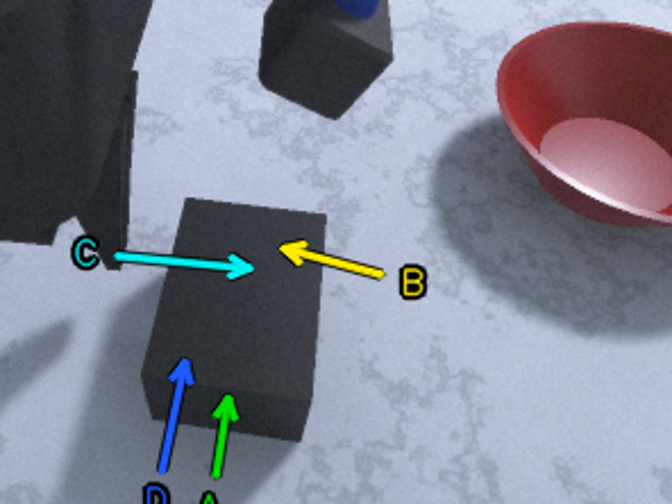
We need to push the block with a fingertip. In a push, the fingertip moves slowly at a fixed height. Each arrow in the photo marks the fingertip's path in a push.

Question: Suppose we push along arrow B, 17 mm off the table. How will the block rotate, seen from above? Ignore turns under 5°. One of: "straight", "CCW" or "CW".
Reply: CCW
